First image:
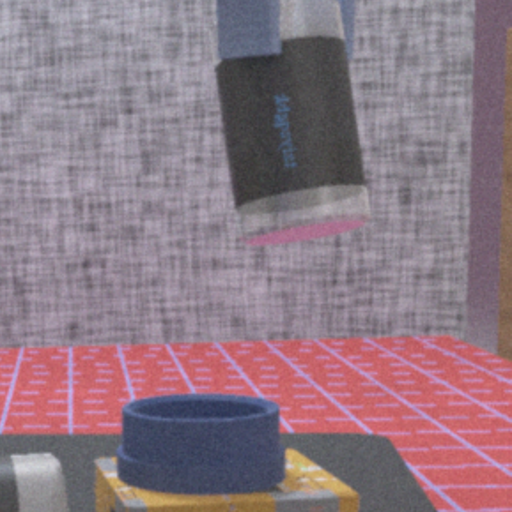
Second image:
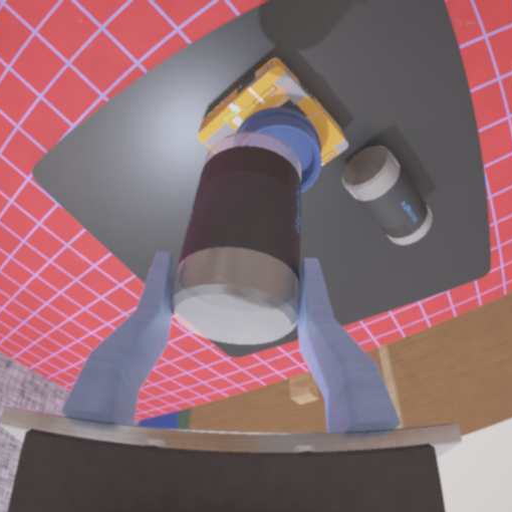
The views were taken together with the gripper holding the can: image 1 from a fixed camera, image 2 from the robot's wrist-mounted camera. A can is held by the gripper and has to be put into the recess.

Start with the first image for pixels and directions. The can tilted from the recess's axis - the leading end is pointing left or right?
Right
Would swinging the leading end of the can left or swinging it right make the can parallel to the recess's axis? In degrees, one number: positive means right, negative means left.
-8
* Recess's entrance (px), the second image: (279, 163)
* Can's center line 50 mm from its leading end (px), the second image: (240, 261)
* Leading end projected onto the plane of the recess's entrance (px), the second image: (252, 118)
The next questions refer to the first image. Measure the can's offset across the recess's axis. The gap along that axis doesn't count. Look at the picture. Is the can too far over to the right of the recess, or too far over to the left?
right
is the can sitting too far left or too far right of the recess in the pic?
too far right
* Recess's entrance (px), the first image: (199, 405)
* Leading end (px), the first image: (304, 233)
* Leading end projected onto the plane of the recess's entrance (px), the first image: (303, 405)
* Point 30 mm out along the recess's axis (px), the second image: (282, 190)
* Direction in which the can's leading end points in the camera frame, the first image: [0.13, 0.99, -0.04]
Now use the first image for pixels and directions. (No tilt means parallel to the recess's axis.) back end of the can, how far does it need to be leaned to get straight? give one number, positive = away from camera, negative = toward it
-10°
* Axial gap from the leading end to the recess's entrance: 57.6 mm
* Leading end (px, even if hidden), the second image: (252, 167)
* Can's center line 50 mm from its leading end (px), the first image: (282, 84)
